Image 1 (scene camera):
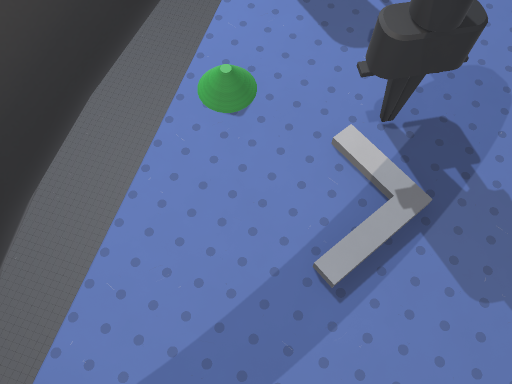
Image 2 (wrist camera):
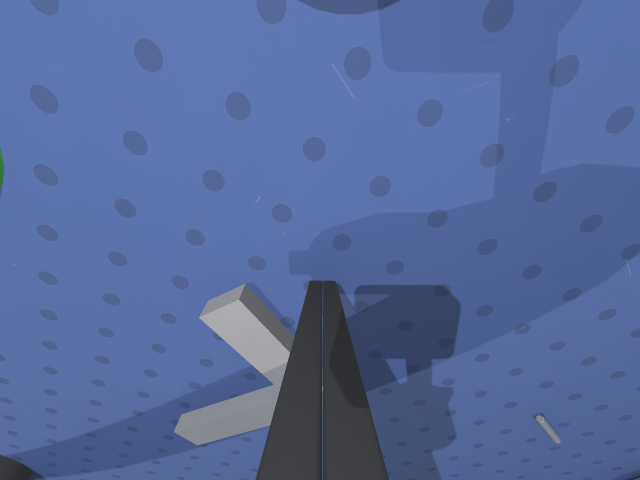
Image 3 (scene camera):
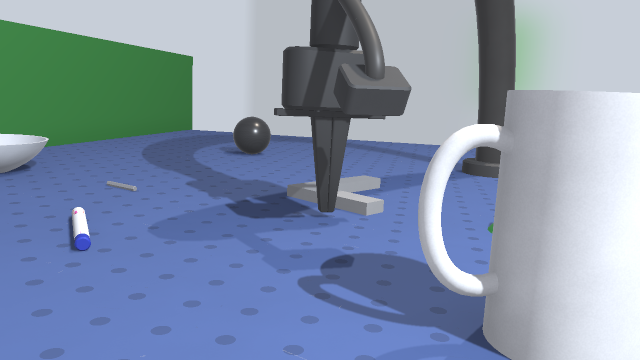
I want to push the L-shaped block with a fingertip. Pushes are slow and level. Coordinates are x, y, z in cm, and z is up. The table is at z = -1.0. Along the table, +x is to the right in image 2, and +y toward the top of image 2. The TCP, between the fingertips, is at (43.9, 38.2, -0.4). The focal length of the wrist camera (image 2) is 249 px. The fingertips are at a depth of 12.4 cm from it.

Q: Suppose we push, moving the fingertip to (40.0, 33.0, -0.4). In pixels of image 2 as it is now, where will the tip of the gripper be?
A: (257, 351)

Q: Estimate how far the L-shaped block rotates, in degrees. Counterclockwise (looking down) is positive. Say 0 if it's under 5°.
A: 12

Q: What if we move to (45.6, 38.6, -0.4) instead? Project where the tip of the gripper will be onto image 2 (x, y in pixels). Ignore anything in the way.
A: (355, 280)

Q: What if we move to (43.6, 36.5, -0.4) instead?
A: (316, 310)

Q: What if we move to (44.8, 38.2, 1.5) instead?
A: (343, 315)

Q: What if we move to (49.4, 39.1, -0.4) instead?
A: (437, 272)
